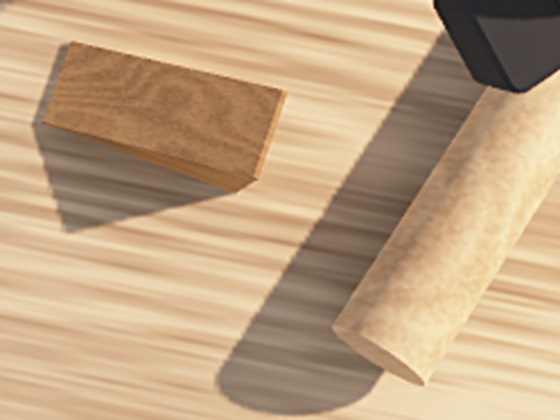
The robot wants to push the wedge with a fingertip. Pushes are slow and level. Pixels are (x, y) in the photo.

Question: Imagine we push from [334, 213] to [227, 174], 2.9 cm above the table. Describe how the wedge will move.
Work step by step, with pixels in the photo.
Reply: In the photo, it goes mostly left.
The center of mass is at [187, 121]. Projected to the push's height, it's at [192, 116].
The push's line passes below the center of mass.
Pushing left, below the center of mass, turns it clockwise.
Answer: It slides, and turns clockwise by about 15° (seen from above).
